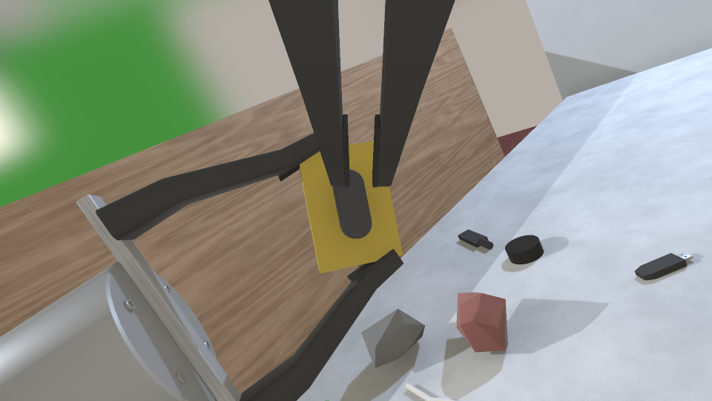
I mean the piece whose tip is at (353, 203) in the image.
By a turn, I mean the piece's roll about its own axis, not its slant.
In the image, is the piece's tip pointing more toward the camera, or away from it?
toward

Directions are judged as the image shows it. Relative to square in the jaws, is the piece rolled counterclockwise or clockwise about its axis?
clockwise

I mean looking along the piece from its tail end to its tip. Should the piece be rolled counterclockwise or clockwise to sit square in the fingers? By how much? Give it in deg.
clockwise, 24°

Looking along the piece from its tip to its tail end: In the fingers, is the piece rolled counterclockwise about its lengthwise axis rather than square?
no

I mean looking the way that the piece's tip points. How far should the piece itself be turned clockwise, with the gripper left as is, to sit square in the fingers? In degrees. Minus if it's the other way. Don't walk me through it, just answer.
24
